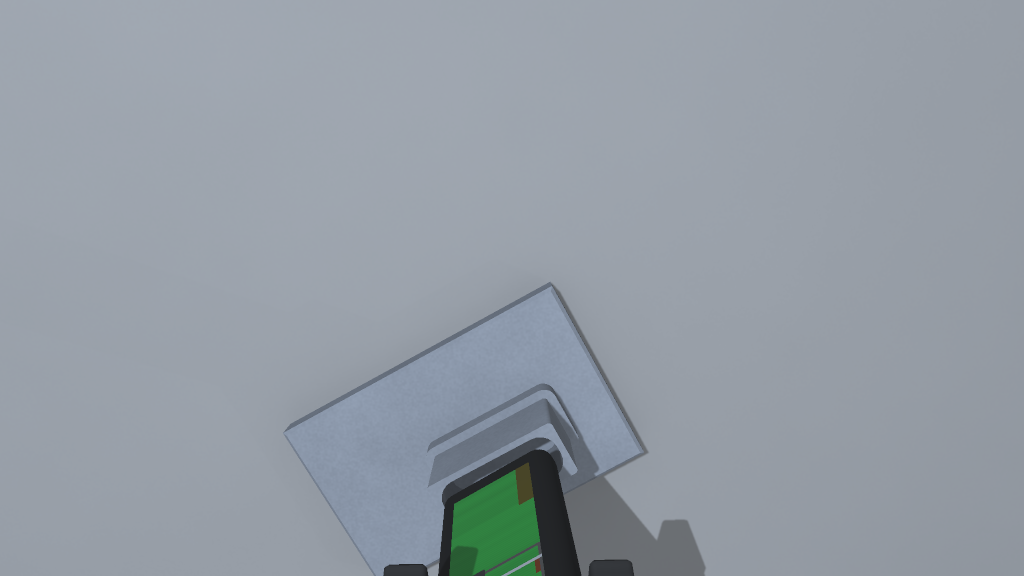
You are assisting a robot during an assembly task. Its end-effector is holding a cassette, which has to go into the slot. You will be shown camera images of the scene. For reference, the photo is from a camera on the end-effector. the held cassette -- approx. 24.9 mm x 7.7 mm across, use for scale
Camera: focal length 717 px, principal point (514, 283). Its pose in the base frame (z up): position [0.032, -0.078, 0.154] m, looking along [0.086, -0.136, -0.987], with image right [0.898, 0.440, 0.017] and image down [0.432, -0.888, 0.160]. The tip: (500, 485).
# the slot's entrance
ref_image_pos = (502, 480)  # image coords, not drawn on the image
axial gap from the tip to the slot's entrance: 1.6 mm
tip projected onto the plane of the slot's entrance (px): (500, 482)
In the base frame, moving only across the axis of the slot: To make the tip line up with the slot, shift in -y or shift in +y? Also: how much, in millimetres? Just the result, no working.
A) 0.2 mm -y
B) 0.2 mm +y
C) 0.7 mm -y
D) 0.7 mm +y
D
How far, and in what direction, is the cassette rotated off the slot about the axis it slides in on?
1.6 degrees counterclockwise
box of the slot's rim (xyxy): [441, 437, 563, 521]
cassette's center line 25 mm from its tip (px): (504, 557)
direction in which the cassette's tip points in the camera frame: [-0.05, -0.22, 0.98]
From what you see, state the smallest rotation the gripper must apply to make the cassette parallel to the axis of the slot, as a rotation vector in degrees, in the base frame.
[-2, -3, 0]
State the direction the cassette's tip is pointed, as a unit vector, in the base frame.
[-0.05, 0.04, -1.00]
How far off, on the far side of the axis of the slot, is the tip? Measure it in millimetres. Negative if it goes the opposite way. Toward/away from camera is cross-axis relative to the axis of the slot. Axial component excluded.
0.6
